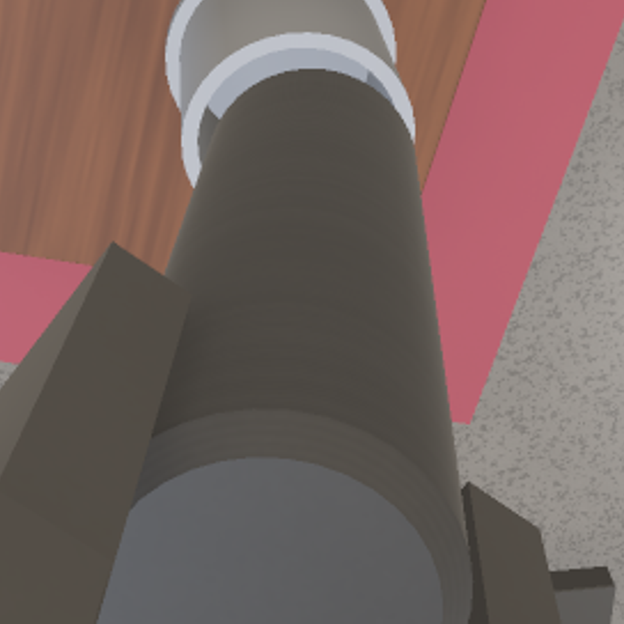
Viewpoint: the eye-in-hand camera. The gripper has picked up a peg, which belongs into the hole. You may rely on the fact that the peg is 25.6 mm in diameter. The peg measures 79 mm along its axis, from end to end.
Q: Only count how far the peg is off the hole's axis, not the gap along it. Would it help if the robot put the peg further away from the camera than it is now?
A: No

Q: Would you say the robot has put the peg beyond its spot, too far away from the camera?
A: Yes

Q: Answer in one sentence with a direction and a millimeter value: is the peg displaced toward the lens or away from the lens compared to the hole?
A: It is displaced 1 mm away from the lens.

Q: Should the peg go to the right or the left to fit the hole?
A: It should go to the left.

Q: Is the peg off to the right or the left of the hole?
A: It's off to the right.

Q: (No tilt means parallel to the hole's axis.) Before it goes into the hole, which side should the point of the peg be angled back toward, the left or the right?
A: It should be angled back toward the left.

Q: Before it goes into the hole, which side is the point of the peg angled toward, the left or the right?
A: It's angled toward the right.

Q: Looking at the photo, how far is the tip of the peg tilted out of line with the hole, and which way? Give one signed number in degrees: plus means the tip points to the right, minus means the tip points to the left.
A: 6.5°

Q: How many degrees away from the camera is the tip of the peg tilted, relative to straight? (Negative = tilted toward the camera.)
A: 9.7°

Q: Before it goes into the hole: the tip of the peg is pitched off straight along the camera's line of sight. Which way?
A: Away from the lens
